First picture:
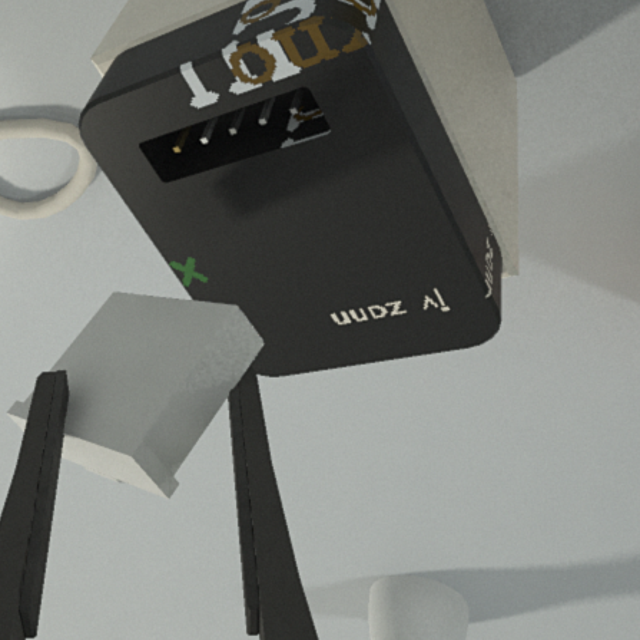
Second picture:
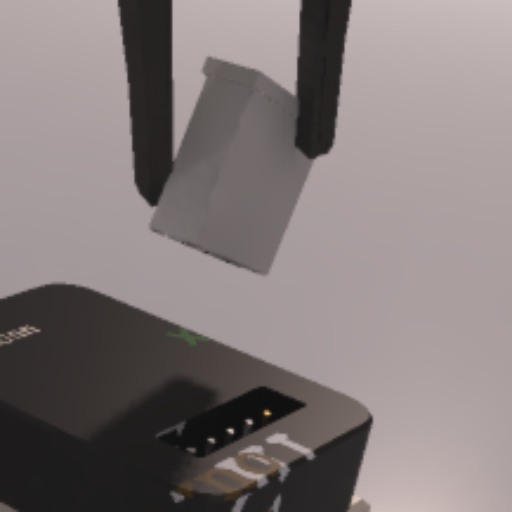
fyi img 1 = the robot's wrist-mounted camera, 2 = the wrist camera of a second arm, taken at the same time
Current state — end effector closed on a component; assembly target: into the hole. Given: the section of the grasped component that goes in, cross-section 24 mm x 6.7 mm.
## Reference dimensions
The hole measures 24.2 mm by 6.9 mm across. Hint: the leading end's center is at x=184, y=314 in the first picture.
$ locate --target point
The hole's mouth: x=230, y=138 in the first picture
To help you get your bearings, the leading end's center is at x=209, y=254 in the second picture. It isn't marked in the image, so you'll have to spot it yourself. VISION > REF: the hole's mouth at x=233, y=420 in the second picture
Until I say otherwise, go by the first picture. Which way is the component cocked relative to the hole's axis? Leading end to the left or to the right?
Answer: Right
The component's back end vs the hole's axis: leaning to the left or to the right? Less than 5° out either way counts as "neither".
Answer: Left
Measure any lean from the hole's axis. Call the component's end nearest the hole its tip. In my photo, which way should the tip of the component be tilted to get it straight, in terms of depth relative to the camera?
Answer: Away from the camera
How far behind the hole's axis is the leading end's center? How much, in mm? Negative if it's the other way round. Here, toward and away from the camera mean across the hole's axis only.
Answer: 16.9
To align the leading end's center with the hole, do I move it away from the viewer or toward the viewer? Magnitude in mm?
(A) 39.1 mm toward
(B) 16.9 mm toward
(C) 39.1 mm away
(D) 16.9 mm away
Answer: B
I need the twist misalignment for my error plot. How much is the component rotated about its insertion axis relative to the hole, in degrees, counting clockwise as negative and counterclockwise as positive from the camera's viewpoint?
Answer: 2.5°
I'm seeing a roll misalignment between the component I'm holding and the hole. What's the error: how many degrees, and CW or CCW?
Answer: 2.5° CCW
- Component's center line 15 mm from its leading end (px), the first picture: x=112, y=409
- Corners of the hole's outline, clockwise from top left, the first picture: x=136, y=143, x=307, y=85, x=332, y=132, x=163, y=184
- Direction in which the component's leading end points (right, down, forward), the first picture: [0.58, -0.68, 0.45]
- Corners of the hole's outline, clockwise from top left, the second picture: x=152, y=436, x=262, y=384, x=308, y=404, x=200, y=459
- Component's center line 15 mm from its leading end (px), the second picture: x=255, y=139
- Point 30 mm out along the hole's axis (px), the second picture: x=285, y=180
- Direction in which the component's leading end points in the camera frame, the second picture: [-0.35, 0.92, 0.17]
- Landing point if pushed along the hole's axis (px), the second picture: x=188, y=360
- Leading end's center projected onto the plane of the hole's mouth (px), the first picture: x=212, y=237
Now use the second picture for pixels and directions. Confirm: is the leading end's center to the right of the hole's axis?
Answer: No
